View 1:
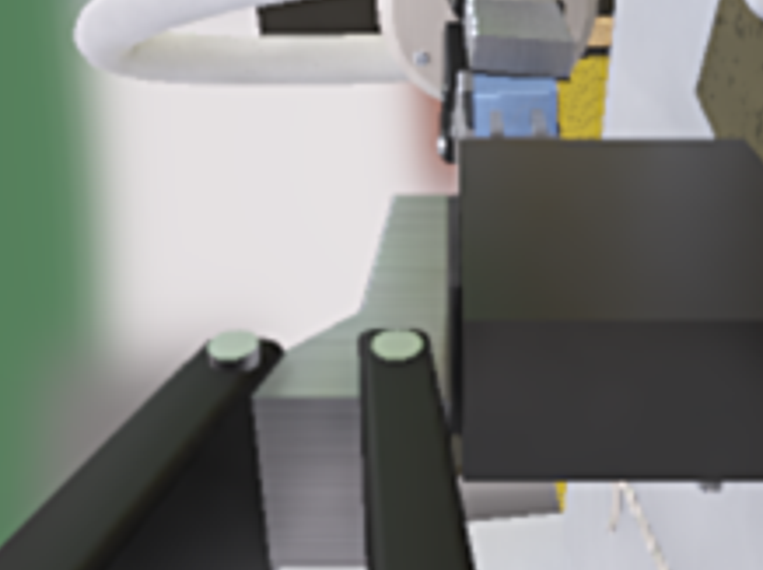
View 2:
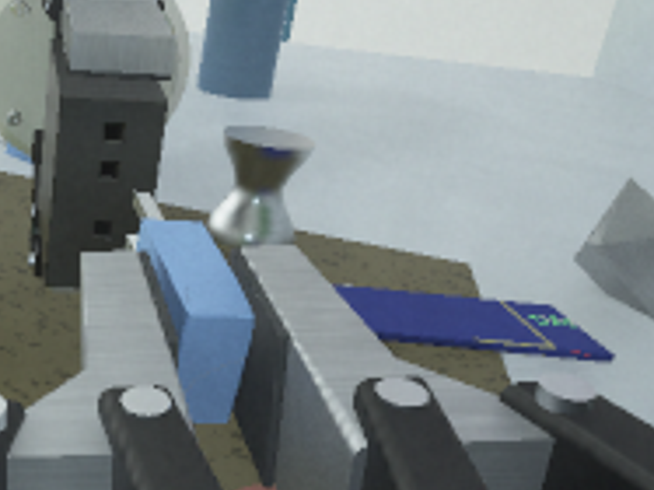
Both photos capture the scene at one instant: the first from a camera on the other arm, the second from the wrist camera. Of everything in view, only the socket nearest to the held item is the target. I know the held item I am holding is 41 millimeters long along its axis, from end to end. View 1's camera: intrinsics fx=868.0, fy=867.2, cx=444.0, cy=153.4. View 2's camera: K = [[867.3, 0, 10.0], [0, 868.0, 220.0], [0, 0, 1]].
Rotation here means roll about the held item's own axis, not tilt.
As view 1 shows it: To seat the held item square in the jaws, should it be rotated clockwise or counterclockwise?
Clockwise
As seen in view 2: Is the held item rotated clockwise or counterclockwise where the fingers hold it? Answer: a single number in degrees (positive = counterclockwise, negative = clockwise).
-8
